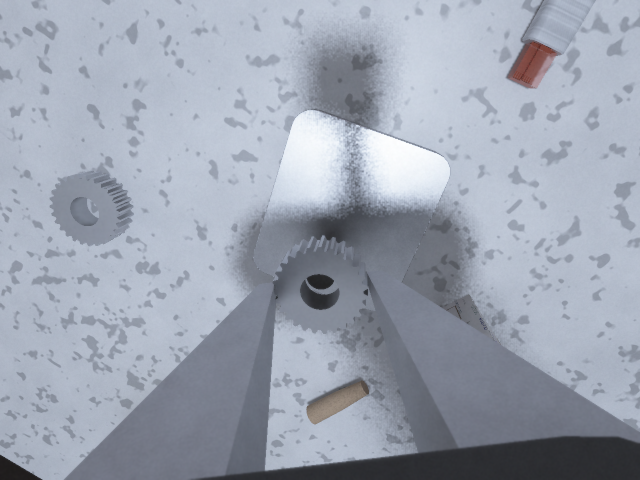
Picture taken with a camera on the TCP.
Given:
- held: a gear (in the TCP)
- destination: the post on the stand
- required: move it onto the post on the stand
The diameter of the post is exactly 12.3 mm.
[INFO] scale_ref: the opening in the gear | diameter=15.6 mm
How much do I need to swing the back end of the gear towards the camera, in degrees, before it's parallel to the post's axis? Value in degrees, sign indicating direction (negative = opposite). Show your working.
If it were straight, the gear would be seen about 25° from end-on
It's seen about 26° from end-on
Its back end leans 26 - 25 = 1° farther from the camera, so its leading end points closer to the camera
So: 1
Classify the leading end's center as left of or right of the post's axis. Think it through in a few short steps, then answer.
Leading end at (323, 278), post at (320, 276)
Gap along the axis ≈ 1.5 mm
Pushed straight on, it lands at (323, 276)
Its miss has a component of 2.9 px right
Scale that way ≈ 2.33 px/mm
Offset = 2.9 / 2.33 = 1.2 mm
So: Right
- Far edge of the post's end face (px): (317, 289)
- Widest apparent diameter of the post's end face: 29 px
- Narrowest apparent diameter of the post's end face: 26 px
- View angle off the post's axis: 25°
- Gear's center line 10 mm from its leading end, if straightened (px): (320, 288)
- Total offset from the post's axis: 1.3 mm
